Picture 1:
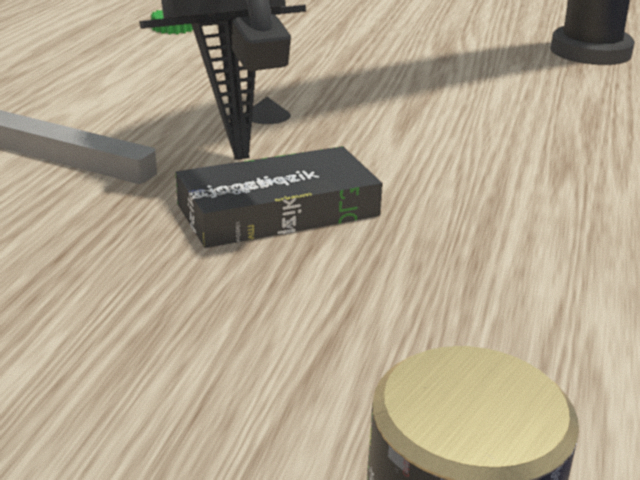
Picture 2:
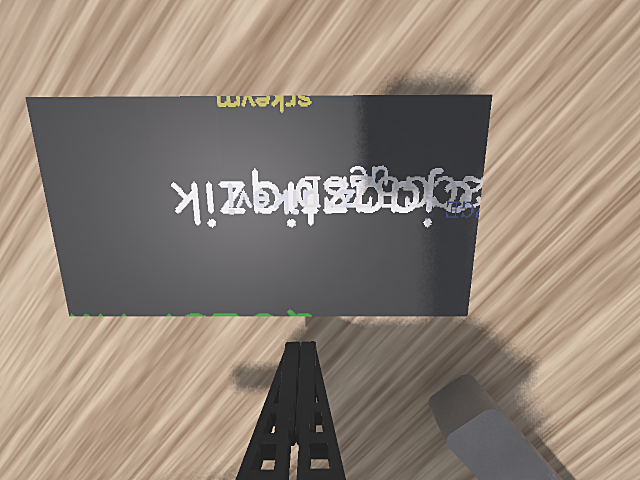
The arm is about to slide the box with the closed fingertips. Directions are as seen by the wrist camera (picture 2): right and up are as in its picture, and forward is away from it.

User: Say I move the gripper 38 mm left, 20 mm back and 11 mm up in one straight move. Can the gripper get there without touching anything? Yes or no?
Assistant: Yes
